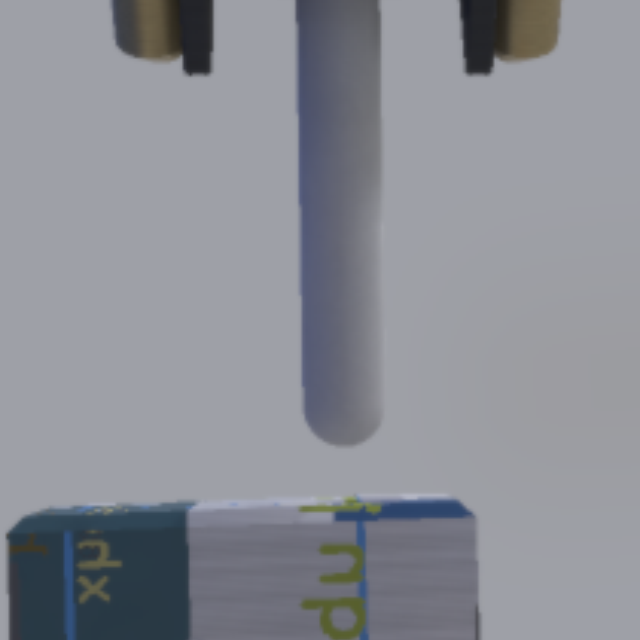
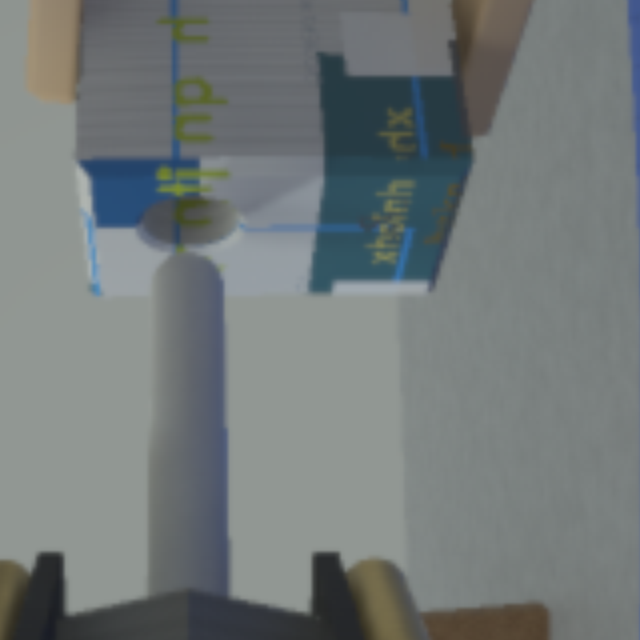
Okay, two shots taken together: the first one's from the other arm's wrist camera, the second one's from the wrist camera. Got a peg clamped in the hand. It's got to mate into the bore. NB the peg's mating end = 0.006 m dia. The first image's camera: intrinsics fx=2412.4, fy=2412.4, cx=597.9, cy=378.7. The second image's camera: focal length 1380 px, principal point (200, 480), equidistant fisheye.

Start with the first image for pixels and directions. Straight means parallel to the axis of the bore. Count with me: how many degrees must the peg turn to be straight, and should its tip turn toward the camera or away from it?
5 degrees, toward the camera.
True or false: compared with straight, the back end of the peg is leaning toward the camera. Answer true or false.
true
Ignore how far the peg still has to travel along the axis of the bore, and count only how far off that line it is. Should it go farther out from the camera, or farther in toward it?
Farther out from the camera, 1.4 mm.
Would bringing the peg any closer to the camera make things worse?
Yes
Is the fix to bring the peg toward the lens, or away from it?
Away from the lens, 1.4 mm.
